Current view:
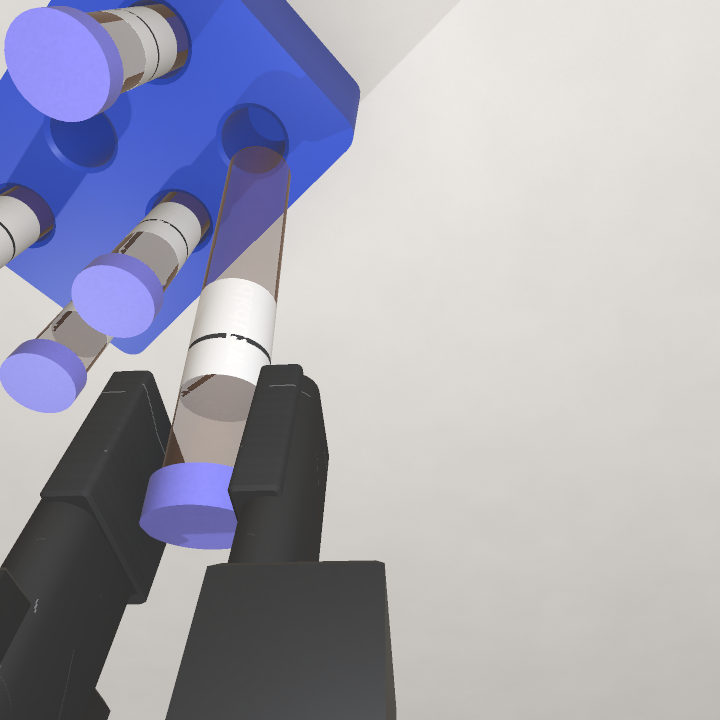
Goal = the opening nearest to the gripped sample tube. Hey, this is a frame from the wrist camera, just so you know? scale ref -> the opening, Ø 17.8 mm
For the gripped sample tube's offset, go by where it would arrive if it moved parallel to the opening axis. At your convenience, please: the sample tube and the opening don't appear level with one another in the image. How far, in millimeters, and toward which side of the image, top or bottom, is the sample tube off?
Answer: Toward the bottom, 3 mm
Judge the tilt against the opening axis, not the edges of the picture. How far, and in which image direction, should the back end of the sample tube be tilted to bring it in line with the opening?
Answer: 2° to the left
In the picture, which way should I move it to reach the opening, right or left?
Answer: left
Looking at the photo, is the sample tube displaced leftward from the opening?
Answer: No
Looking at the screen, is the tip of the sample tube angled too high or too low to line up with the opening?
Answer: Too high
